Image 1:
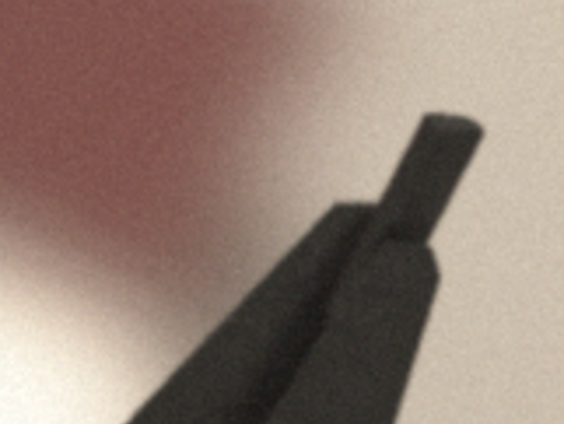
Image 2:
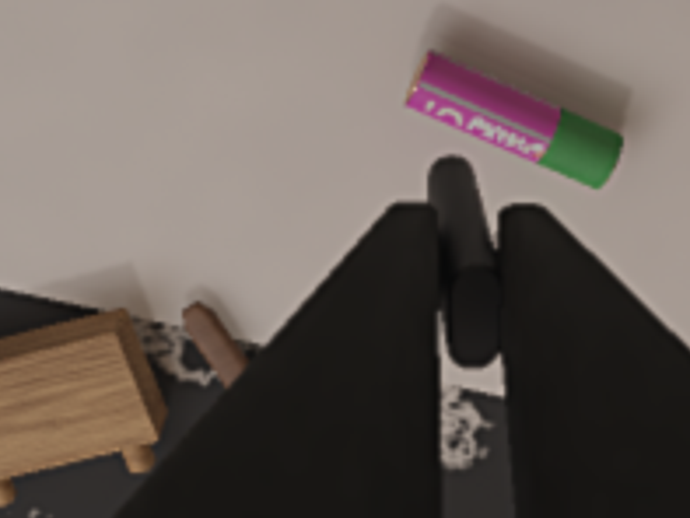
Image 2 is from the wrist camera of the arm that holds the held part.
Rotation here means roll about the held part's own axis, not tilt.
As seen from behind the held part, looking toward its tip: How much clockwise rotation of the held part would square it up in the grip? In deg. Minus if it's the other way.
0
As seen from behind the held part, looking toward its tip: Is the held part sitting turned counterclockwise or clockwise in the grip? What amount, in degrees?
0°
